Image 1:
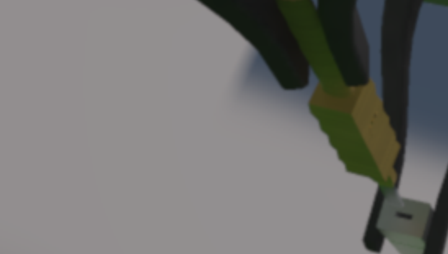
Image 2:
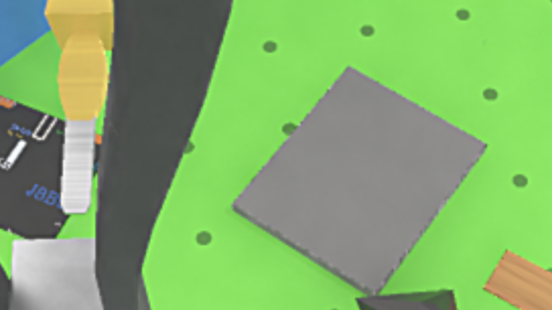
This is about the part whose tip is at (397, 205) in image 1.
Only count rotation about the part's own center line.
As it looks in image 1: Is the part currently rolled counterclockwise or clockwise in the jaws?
Clockwise
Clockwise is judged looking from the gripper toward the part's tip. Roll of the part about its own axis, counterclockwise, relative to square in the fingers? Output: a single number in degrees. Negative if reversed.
-21
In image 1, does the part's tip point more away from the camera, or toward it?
Away
